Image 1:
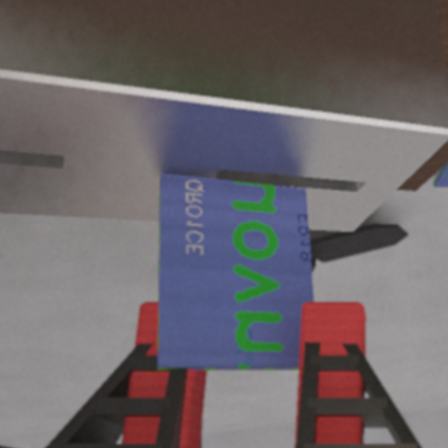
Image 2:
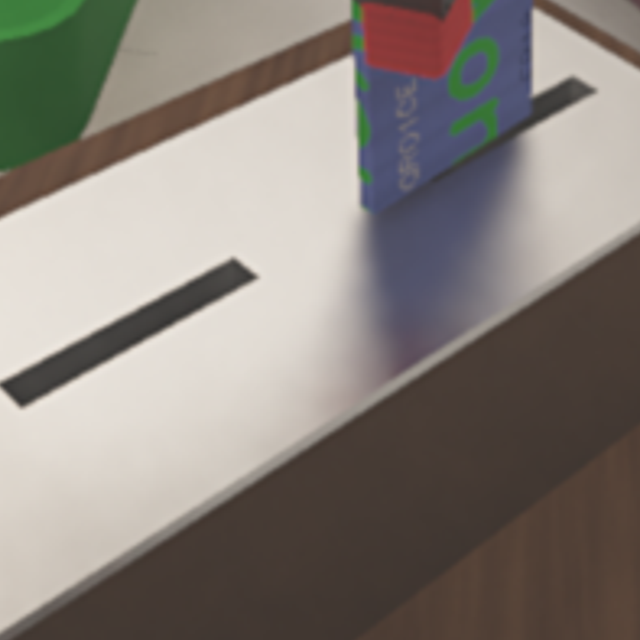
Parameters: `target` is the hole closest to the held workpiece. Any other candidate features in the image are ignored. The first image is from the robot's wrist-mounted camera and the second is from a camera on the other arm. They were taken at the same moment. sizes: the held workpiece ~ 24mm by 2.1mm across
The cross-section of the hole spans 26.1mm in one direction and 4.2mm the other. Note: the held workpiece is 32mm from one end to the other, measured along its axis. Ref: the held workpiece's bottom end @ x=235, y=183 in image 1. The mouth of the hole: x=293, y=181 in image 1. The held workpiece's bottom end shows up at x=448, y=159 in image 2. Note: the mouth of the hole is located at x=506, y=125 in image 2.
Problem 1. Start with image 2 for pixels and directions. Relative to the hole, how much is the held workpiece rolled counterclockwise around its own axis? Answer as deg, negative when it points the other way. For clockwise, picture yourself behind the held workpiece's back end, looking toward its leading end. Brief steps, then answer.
Across its leading end, its midline runs from x=441, y=155 to x=456, y=163
Matched to the hole, that would run from x=442, y=155 to x=455, y=163
So it's rolled about 2° counterclockwise
So: 2
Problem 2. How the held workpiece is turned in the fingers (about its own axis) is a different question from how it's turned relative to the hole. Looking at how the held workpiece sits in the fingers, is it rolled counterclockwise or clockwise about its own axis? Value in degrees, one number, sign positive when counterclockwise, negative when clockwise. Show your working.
Across its leading end, its midline runs from x=441, y=155 to x=456, y=163
Square in the fingers, that would run from x=439, y=157 to x=458, y=161
So it's rolled about 24° clockwise
So: -24
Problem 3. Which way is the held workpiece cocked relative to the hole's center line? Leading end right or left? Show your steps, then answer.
Leading end at x=448, y=159
10 mm back along its center line: x=447, y=82
If it were straight, that would be at x=455, y=82
The difference has a component of 7.5 px left
At about 9.63 px/mm, that's 7.5 / 9.63 = 0.8 mm
Its back end leans asin(0.8 / 10) = 5° that way, so its leading end points right
So: Right
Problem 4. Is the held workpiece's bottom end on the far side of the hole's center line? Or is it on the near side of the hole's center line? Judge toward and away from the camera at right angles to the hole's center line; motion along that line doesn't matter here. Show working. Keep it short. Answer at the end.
Image 2: leading end at x=448, y=159, hole at x=506, y=125
Image 1: leading end at x=235, y=183, hole at x=293, y=181
Let g be the gap along the axis, d the offset away from image 2's camera, and s the offset to the right in image 2
s ≈ -5.9 mm
In image 2 it looks -4.1 mm out along the axis: 0.81 g + 0.59 d + 0.01 s = -4.1
In image 1 it looks -9.6 mm across the axis (right is positive): 0.93 d + 0.37 s = -9.6
Solving: g = 0.8 mm, d = -8.0 mm
So: Near side
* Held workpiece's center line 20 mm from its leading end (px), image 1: x=238, y=295
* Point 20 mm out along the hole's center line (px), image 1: x=303, y=291
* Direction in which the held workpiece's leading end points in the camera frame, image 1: [-0.11, -0.93, 0.36]
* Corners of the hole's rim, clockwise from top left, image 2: x=406, y=163, x=572, y=74, x=599, y=91, x=434, y=182
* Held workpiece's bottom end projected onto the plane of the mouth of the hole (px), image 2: x=448, y=165
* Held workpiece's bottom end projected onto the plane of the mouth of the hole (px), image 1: x=234, y=179
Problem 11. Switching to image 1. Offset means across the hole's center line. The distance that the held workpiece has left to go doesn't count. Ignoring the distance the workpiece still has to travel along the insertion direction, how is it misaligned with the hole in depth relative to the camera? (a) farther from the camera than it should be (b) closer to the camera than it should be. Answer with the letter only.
b
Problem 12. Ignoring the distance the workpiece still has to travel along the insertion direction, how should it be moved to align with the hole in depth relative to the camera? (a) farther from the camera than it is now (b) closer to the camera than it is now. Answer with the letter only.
a
